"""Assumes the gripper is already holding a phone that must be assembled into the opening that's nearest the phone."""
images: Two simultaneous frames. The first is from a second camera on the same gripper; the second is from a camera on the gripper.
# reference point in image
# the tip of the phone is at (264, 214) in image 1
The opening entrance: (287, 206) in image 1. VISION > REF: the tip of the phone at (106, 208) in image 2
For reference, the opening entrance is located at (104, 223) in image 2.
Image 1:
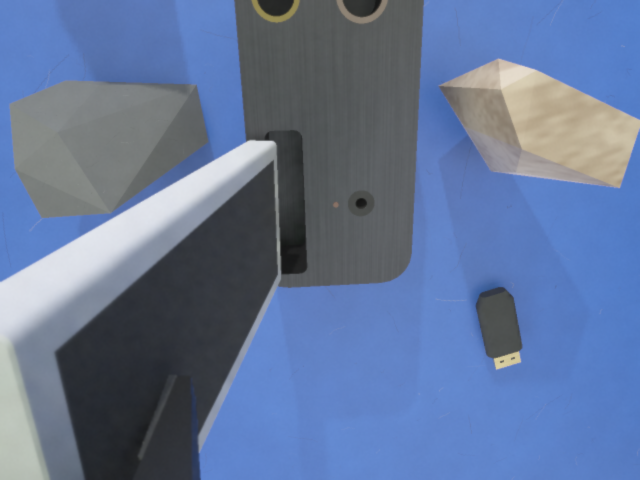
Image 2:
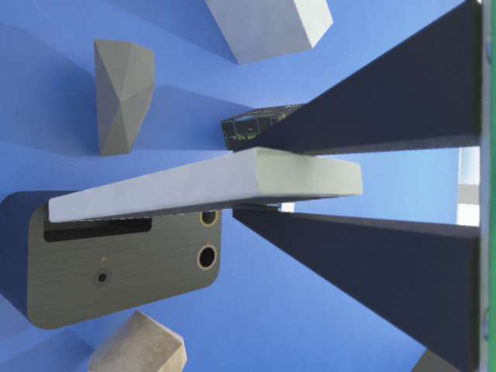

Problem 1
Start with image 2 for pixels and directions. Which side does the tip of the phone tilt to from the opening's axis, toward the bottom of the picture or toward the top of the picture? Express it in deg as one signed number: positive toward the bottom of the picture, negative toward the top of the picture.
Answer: 10
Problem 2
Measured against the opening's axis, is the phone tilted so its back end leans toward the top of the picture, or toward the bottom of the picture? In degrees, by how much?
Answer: up, 10°
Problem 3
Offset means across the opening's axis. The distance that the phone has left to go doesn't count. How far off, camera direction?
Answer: 3.4 mm too close to the camera.
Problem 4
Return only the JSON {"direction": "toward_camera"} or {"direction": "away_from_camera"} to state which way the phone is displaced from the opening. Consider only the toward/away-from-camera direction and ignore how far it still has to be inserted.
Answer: {"direction": "toward_camera"}
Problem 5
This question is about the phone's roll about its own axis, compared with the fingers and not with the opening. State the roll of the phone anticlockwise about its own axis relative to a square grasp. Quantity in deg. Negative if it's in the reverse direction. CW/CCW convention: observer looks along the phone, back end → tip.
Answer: -1
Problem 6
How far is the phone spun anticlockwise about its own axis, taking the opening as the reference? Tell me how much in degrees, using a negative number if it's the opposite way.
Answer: -1
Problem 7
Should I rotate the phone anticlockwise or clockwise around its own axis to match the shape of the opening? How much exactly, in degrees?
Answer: anticlockwise, 1°
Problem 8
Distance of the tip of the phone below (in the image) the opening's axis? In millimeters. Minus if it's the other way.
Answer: -7.1
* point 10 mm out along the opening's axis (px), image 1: (286, 215)
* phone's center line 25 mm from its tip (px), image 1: (245, 239)
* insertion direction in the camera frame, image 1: [-0.07, -0.36, 0.93]
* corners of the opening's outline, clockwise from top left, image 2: (44, 213), (152, 208), (151, 231), (43, 243)
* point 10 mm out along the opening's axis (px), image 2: (113, 226)
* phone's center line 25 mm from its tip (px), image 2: (134, 204)
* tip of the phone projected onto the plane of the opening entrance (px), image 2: (102, 207)
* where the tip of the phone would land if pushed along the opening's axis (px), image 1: (265, 210)
